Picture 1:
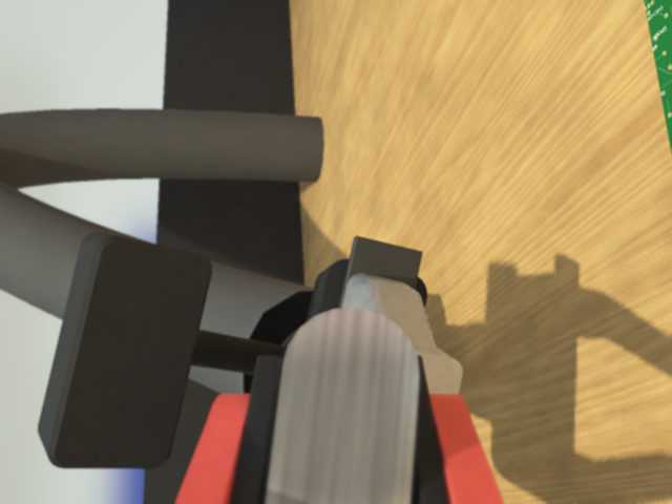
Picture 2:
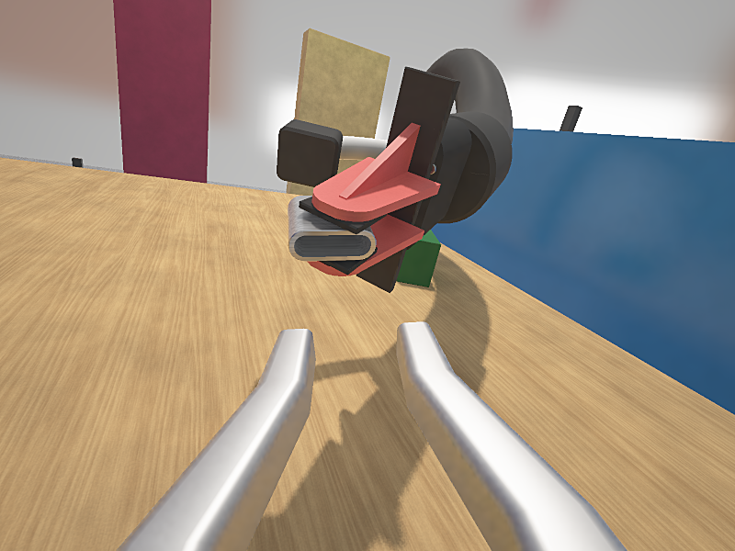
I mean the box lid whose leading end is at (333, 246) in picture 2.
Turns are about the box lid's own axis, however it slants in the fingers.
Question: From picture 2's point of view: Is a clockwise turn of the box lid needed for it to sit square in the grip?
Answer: Yes

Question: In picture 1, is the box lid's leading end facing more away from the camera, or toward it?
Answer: Away

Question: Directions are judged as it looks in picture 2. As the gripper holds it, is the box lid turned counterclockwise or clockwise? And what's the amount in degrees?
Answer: 6° counterclockwise
